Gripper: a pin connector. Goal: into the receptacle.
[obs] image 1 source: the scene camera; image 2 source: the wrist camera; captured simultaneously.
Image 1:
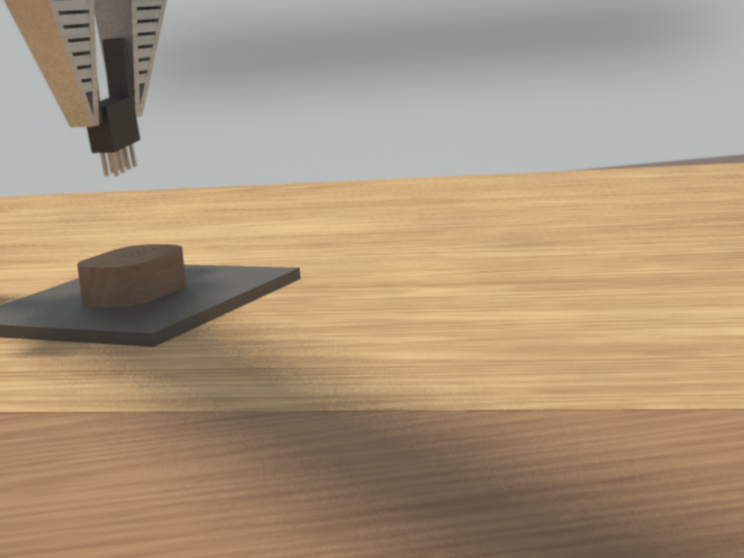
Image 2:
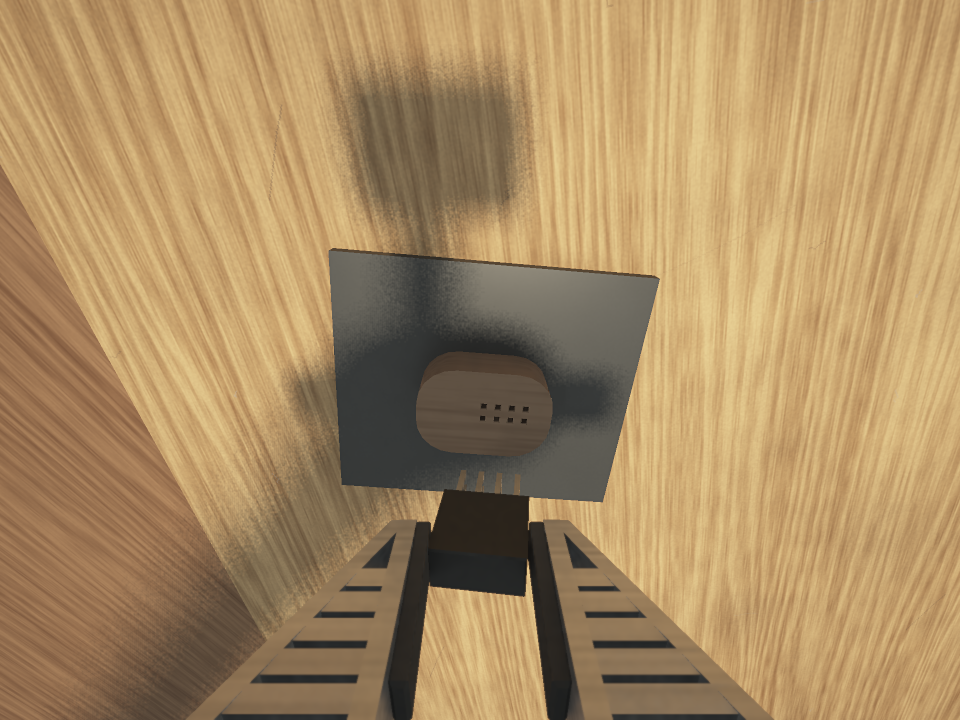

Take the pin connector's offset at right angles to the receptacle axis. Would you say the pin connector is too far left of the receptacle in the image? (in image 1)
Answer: Yes
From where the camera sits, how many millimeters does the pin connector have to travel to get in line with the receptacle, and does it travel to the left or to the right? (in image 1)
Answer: 2.3 mm, to the right
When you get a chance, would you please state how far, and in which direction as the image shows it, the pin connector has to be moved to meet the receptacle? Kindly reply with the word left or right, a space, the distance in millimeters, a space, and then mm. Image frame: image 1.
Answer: right 2.3 mm
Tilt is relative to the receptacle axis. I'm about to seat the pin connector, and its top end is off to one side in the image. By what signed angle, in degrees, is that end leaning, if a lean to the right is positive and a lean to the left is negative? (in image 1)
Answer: -4°
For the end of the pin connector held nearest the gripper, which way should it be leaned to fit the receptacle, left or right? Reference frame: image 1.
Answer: right
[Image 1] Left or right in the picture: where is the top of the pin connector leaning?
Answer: Left
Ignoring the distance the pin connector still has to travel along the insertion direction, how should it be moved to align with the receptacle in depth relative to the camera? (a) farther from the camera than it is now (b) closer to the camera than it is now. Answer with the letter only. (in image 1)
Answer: a
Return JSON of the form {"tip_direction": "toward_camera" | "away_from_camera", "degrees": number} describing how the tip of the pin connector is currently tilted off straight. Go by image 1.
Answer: {"tip_direction": "away_from_camera", "degrees": 6}
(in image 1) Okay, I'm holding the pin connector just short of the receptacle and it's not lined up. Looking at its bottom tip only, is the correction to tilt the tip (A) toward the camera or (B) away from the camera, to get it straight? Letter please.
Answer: A
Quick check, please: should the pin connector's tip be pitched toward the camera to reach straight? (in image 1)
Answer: Yes
